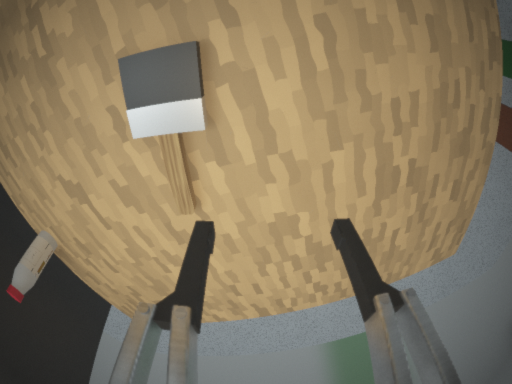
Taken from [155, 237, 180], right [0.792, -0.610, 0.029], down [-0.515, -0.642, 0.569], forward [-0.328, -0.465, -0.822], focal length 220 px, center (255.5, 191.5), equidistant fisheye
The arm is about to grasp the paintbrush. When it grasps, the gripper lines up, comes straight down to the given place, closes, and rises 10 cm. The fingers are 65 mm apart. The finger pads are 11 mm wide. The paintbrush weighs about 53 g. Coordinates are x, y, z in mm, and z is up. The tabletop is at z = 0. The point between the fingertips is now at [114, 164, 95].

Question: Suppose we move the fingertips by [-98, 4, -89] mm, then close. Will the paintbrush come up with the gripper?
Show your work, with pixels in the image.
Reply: Open fingertips: [158, 208] and [216, 208]
Their height above the table: 6 mm
Way in: clear.
The fingers overlap it by 6 mm from their tips.
Width at the pads: 17 mm
Once gripped, the pads press on it head-on.
Weight: about 53 g
Center of mass: [167, 119], 94 mm horizontally from the middle of where it's gripped
The pads can hold that.
Answer: Yes

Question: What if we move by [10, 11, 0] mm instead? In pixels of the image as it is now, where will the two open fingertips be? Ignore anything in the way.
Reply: [213, 206] and [339, 204]

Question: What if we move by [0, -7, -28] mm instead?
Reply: [226, 204] and [323, 203]

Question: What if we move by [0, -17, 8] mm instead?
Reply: [234, 254] and [346, 249]

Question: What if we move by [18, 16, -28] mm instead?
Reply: [223, 164] and [331, 164]

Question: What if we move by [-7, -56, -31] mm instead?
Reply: [263, 243] and [340, 240]

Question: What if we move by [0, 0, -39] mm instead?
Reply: [221, 187] and [315, 187]

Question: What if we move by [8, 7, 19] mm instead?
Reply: [212, 240] and [351, 236]

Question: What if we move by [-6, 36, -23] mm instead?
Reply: [170, 168] and [283, 167]
